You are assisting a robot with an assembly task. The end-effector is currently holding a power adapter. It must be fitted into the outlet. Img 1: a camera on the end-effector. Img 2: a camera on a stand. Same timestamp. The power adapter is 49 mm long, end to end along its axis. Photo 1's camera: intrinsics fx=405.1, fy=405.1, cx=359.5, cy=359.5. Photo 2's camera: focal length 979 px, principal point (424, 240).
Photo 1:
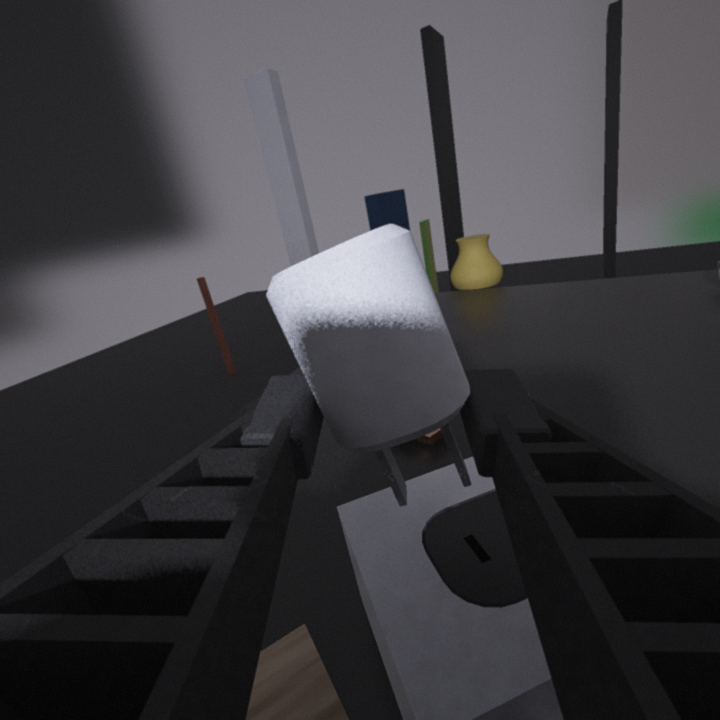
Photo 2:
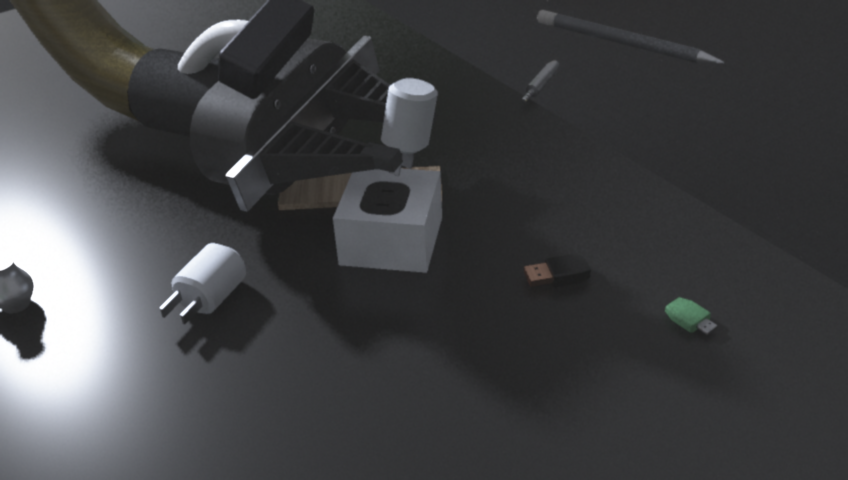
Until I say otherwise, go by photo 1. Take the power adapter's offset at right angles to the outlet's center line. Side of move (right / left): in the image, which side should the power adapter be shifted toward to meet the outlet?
Right
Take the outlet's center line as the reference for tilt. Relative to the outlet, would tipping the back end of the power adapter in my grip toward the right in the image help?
Yes
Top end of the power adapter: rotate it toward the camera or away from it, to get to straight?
Toward
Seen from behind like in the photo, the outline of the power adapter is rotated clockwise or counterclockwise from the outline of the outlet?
clockwise
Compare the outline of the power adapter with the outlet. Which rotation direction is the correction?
Counterclockwise
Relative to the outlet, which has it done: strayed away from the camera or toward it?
away
